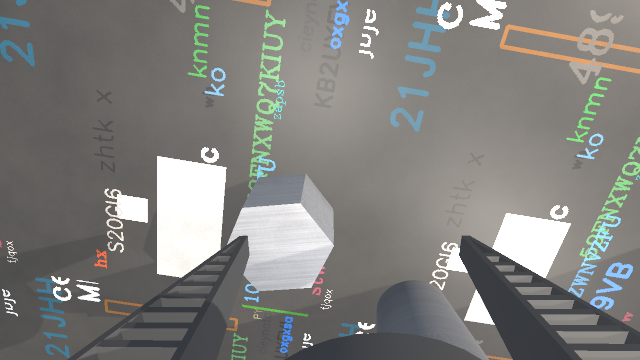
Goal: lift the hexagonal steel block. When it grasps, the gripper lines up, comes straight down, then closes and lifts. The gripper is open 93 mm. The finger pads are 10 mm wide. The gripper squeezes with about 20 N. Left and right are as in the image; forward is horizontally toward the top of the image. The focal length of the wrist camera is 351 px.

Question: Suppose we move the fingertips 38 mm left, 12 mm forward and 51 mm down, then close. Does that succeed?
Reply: No.
